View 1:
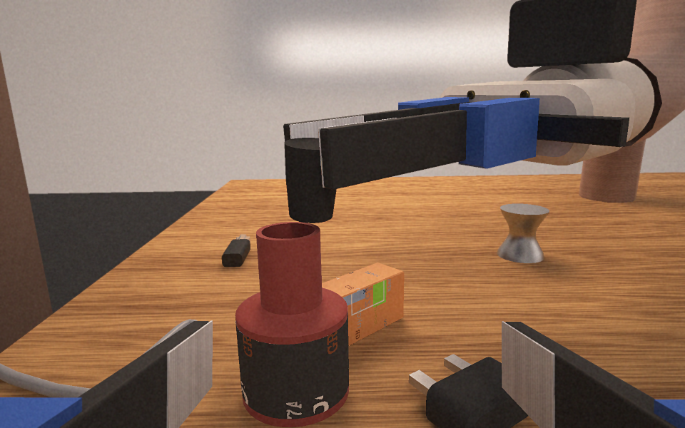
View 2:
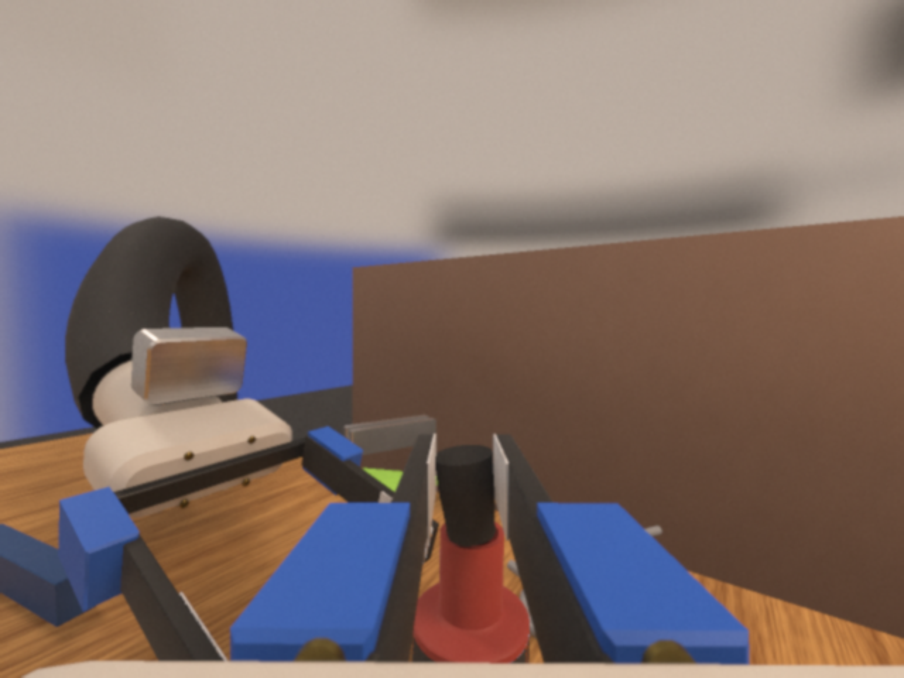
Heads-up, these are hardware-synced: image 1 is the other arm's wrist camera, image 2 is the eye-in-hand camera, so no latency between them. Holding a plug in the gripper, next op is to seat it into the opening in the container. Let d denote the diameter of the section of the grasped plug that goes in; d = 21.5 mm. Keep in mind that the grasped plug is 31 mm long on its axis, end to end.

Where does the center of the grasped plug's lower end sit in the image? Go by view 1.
(311, 215)
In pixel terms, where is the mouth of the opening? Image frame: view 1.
(288, 230)
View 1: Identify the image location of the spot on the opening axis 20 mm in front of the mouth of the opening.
(285, 183)
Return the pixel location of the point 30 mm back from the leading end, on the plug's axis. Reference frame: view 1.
(312, 145)
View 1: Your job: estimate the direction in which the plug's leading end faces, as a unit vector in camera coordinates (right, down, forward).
[-0.05, 0.93, 0.35]
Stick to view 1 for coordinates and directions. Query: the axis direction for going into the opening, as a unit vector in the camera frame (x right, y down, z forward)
[0.02, 0.97, 0.25]
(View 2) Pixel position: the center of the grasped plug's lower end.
(471, 532)
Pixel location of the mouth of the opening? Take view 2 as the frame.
(471, 531)
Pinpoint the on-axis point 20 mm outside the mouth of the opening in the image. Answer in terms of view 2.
(472, 483)
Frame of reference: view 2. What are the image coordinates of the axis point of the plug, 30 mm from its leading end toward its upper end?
(463, 456)
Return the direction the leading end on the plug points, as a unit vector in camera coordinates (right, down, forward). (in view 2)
[0.11, 0.99, 0.04]
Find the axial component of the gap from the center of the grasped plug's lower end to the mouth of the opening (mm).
5.1 mm
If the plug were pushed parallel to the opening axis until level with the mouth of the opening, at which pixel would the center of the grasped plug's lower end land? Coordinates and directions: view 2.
(471, 545)
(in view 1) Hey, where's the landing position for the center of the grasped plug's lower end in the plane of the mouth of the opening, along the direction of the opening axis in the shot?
(311, 226)
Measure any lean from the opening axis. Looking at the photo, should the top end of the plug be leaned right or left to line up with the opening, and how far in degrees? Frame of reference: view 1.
Left, 3°
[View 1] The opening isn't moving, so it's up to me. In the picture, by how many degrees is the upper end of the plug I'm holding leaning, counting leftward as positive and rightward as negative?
-3°
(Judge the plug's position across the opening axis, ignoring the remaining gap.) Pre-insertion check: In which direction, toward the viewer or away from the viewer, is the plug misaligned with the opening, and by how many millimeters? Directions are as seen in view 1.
Away from the viewer, 4.4 mm
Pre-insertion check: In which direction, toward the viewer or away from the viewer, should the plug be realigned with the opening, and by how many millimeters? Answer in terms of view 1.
Toward the viewer, 4.4 mm
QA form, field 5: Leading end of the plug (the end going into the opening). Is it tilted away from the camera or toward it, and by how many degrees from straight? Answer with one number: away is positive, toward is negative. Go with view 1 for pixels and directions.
6°
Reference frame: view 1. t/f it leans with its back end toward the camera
true
